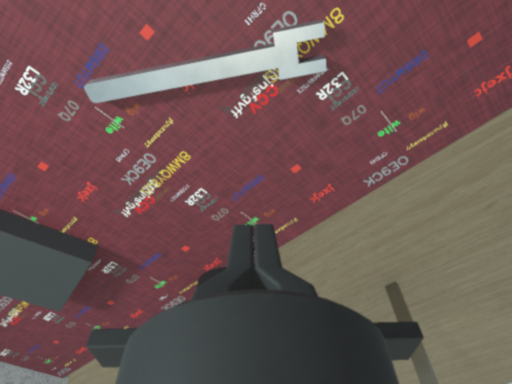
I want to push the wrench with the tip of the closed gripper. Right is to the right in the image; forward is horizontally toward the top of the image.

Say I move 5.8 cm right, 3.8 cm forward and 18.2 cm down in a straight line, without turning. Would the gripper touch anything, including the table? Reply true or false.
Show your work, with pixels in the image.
Path of the gripper's tip: (253, 238) to (324, 29)
Height above the table: 18.7 cm to 0.4 cm
After 18.9 cm, a finger hits the wrench at (324, 23).
Answer: true
